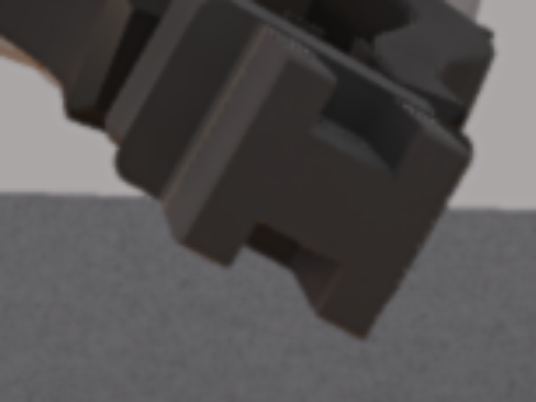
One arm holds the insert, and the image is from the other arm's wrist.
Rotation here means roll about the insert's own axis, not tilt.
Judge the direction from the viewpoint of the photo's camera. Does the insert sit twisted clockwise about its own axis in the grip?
yes

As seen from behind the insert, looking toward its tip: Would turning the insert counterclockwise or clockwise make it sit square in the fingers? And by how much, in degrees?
clockwise, 8°

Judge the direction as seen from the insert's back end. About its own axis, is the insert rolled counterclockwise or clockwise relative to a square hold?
counterclockwise
